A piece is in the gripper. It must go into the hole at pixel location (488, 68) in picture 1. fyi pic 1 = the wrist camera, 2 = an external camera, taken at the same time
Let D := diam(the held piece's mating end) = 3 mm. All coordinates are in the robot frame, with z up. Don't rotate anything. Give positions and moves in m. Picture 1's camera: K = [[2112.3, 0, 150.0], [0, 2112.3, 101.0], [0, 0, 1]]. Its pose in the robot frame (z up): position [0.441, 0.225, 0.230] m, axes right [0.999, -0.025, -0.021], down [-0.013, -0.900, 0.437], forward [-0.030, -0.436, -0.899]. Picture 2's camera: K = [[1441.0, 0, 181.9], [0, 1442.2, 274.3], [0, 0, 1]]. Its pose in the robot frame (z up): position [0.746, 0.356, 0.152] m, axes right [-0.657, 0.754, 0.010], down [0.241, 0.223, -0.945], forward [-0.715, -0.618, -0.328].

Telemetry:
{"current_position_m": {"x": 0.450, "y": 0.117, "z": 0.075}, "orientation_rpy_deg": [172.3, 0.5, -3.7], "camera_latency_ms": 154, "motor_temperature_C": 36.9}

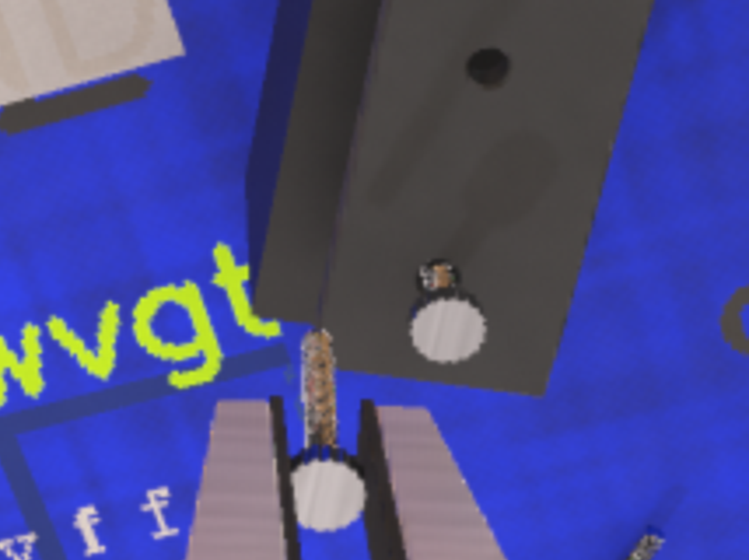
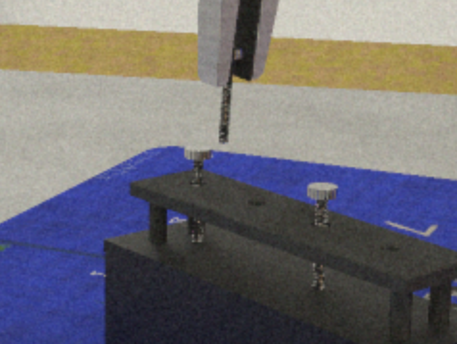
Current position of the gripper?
{"x": 0.450, "y": 0.117, "z": 0.075}

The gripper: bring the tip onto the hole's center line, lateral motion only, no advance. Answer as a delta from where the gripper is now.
{"x": 0.016, "y": 0.025, "z": 0.000}
